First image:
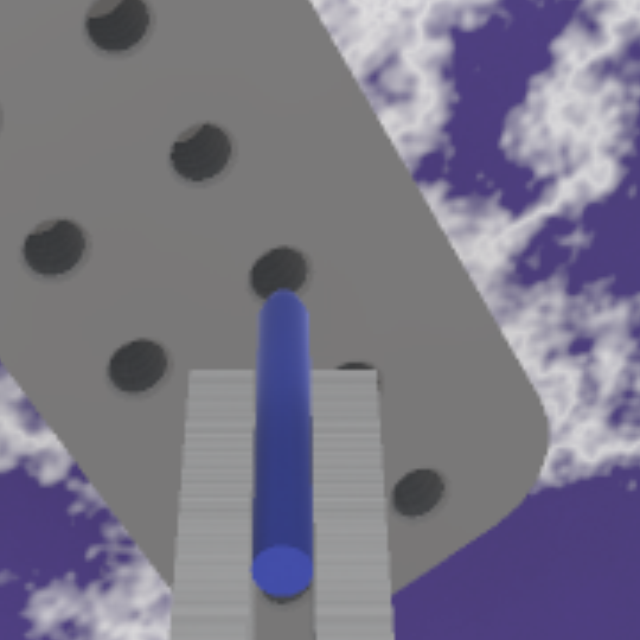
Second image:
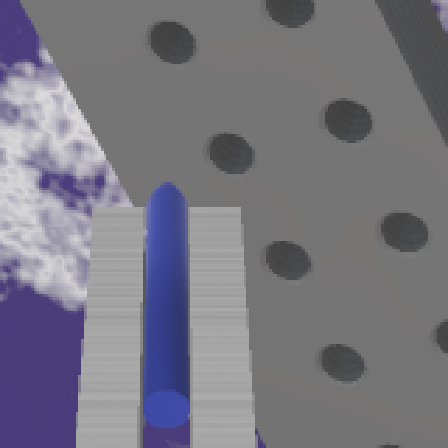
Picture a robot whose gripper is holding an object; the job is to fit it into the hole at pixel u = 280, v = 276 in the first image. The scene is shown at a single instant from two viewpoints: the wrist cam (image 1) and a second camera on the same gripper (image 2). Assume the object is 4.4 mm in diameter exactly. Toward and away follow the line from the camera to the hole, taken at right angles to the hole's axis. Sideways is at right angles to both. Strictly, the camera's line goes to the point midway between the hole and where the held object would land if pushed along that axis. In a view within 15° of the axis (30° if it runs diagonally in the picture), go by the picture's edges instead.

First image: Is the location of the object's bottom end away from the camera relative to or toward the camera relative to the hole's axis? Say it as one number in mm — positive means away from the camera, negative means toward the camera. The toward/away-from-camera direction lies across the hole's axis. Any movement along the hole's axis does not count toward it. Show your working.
The first image: leading end at [283, 302], hole at [280, 276]
The second image: leading end at [167, 192], hole at [171, 45]
Let g be the gap along the axis, d the offset away from the first image's camera, and s the offset to the right in the first image
s ≈ -1.0 mm
In the first image it looks 2.0 mm out along the axis: 0.56 g + 0.83 d = 2.0
In the second image it looks 13.7 mm out along the axis: 0.57 g - 0.46 d + 0.68 s = 13.7
Solving: g = 17.6 mm, d = -9.5 mm
Final answer: -9.5
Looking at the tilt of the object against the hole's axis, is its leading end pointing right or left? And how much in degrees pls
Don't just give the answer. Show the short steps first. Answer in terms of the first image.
Leading end at [283, 302]
30 mm back along its center line: [282, 525]
If it were straight, that would be at [410, 502]
The difference has a component of 120.2 px left
At about 13.86 px/mm, that's 120.2 / 13.86 = 8.7 mm
Its rear end leans asin(8.7 / 30) = 17° that way, so its leading end points right
Final answer: right, 17°
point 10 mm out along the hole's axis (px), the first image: [314, 329]
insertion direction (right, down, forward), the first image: [-0.31, -0.34, 0.89]
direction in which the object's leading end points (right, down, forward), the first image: [0.00, -0.39, 0.92]
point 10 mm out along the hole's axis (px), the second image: [143, 88]
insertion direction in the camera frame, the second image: [0.31, -0.40, 0.86]
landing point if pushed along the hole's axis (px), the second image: [213, 110]
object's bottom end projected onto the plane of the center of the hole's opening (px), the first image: [225, 210]
